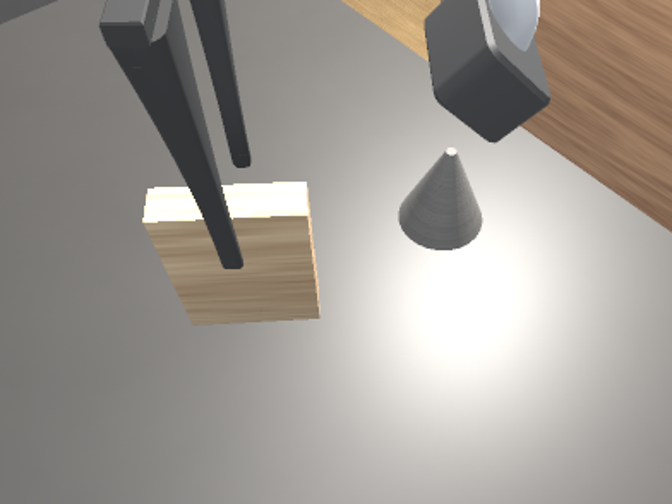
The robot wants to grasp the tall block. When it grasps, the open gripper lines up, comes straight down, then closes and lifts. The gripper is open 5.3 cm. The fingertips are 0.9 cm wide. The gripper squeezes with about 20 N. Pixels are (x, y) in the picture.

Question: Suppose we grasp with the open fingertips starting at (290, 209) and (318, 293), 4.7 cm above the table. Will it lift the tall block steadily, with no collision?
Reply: Yes.
